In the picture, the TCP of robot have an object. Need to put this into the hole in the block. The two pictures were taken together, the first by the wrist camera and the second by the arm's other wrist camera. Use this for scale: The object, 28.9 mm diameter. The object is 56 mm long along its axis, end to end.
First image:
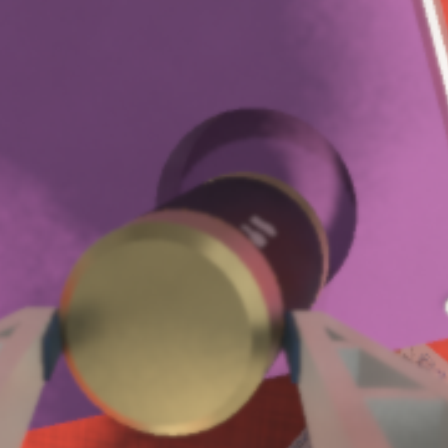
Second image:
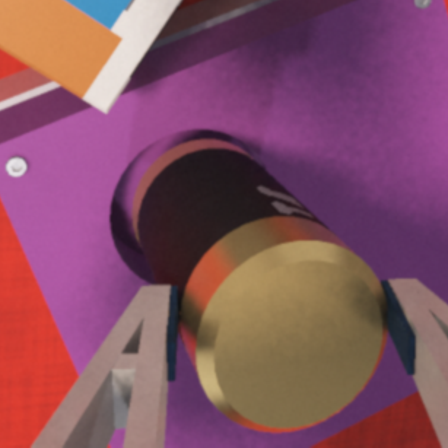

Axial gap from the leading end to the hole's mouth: 10 mm
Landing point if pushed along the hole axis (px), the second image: (187, 187)
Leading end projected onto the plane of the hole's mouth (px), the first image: (260, 242)
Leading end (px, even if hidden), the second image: (199, 204)
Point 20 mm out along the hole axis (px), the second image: (219, 247)
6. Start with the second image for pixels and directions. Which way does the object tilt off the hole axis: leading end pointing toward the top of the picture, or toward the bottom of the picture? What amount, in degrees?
0°
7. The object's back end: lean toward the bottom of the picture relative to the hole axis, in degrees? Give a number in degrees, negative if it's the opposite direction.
0
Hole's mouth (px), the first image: (254, 211)
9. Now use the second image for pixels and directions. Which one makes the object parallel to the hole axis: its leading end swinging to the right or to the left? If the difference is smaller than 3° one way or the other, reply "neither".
neither
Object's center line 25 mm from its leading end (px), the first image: (214, 283)
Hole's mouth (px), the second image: (194, 211)
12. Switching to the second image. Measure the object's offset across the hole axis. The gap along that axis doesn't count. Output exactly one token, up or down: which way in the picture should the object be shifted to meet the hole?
down
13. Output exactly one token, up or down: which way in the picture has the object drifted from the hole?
up
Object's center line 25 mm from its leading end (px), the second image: (235, 253)
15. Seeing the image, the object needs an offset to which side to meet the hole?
The right
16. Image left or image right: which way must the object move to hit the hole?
Image right
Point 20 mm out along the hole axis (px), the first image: (229, 230)
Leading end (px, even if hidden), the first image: (248, 253)
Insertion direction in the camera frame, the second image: [-0.26, -0.16, 0.95]
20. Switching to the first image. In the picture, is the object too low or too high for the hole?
It's too low in the picture.
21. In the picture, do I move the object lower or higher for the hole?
Move it higher in the picture.
